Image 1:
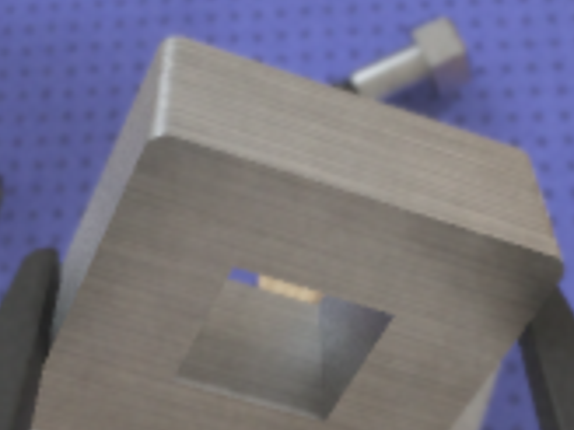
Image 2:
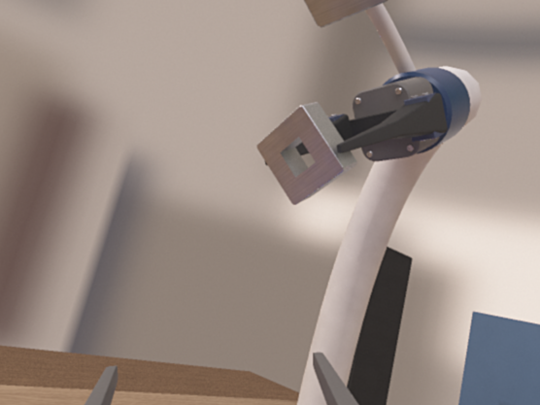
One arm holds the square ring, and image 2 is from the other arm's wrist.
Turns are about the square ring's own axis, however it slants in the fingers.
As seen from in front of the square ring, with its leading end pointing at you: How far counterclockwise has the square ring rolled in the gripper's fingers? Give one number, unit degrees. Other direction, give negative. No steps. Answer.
24
